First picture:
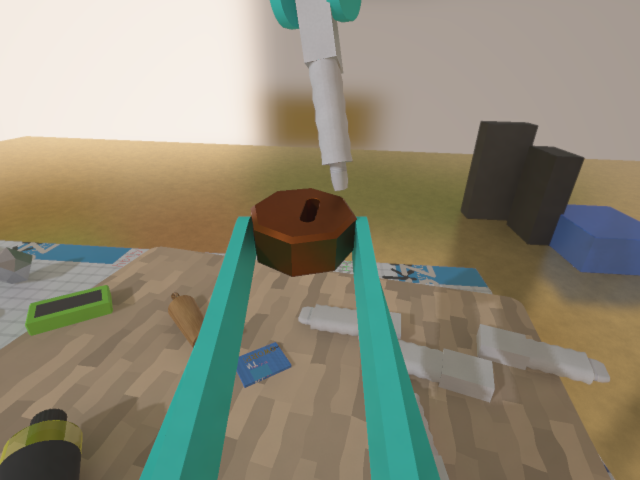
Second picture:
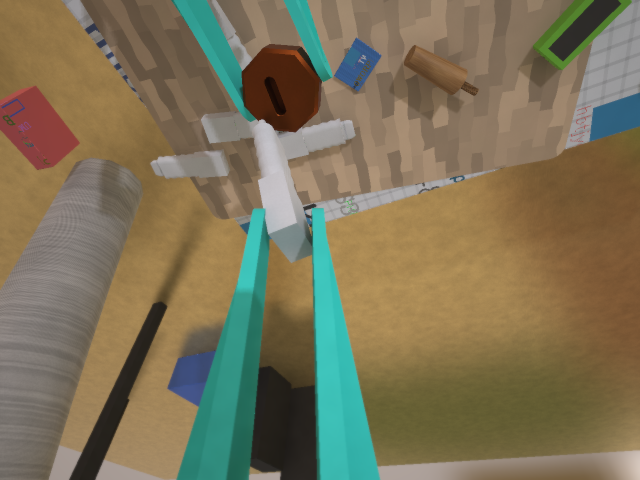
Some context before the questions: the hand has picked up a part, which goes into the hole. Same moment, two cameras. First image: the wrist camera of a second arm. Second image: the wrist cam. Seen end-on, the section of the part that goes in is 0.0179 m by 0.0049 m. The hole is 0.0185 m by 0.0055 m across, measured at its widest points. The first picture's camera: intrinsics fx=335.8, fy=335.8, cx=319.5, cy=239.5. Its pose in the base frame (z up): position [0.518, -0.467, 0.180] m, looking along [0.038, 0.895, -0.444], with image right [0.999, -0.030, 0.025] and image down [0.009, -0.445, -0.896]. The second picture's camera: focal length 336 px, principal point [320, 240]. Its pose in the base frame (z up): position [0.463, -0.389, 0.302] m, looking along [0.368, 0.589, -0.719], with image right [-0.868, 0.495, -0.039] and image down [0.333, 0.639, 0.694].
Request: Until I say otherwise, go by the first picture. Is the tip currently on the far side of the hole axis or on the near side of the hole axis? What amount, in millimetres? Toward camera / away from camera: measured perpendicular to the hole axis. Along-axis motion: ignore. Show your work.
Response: The first picture: tip at [341, 189], hole at [310, 209]
The second picture: tip at [266, 131], hole at [275, 97]
Let g be the gap along the axis, d the offset away from the first picture's camera, and s the offset to the right in the first picture
s ≈ 11.8 mm
In the first picture it looks 8.2 mm out along the axis: 0.87 g + 0.49 d - 0.03 s = 8.2
In the second picture it looks 7.2 mm across the axis (right is positive): 0.94 d - 0.35 s = 7.2
Solving: g = 3.0 mm, d = 12.1 mm
Answer: Far side, 12.1 mm

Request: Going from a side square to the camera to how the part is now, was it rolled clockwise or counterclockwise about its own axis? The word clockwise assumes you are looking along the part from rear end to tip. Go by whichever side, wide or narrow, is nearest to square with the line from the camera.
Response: Clockwise

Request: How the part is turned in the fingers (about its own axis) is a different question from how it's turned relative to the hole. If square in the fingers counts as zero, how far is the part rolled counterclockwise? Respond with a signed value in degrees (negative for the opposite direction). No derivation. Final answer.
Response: 19

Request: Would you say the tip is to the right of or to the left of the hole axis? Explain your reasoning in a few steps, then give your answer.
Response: Tip at [341, 189], hole at [310, 209]
Gap along the axis ≈ 2.9 mm
Pushed straight in, it lands at [341, 195]
Its miss has a component of 30.1 px right
Scale that way ≈ 2.55 px/mm
Offset = 30.1 / 2.55 = 11.8 mm
Answer: Right

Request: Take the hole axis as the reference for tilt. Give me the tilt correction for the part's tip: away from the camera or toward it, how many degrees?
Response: Away from the camera, 23°

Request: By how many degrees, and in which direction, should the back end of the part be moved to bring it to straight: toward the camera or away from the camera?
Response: 23°, toward the camera

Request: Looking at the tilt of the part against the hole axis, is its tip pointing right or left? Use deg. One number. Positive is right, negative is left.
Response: 10

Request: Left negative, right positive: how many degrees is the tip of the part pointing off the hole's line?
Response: 10°
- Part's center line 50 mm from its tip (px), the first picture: [323, 55]
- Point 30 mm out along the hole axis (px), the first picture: [310, 128]
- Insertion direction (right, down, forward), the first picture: [-0.02, 0.82, 0.57]
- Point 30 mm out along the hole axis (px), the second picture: [260, 115]
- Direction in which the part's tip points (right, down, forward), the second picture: [-0.24, -0.78, 0.58]
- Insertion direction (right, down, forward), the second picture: [0.10, -0.59, 0.80]
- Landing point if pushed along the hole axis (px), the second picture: [267, 129]

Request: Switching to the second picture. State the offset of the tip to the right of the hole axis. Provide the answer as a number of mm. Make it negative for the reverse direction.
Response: -5.3

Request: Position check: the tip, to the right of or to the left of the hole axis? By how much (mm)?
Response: Left, 5.3 mm
